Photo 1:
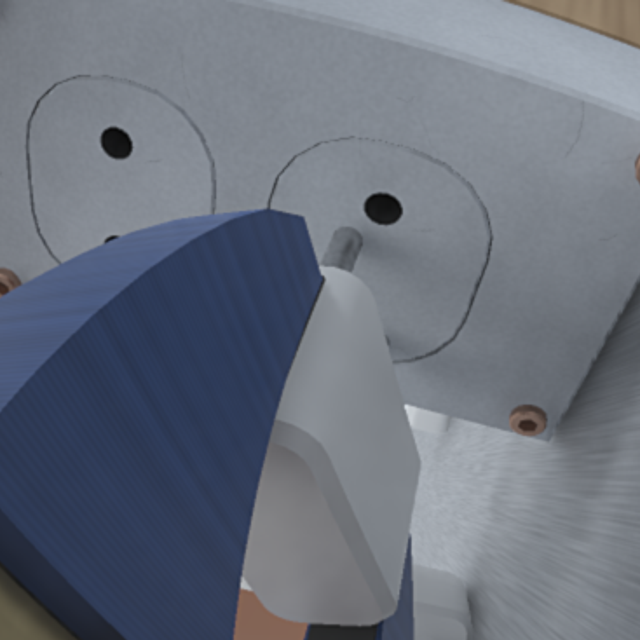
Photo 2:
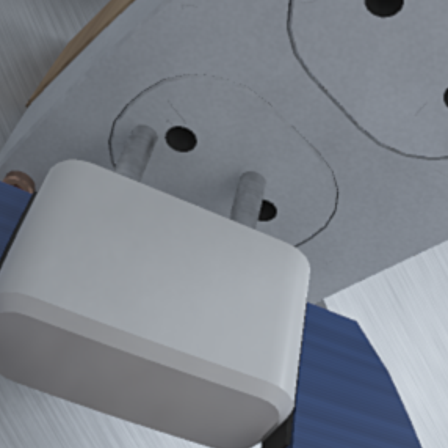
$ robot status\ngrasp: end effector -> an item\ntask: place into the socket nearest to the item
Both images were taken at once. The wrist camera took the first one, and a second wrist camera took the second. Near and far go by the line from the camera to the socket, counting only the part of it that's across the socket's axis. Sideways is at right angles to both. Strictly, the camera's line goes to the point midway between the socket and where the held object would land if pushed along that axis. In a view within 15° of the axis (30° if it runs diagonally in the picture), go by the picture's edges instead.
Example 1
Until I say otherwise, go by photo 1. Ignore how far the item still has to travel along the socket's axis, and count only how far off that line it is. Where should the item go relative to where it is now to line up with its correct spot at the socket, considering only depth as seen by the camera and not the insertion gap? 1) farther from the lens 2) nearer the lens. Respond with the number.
2
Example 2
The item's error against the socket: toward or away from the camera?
Away
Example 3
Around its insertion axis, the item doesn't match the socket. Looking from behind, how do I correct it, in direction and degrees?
Clockwise by 22.8°
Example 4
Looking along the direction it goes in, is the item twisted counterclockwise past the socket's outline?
Yes.
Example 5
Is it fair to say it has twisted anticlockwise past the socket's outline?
Yes
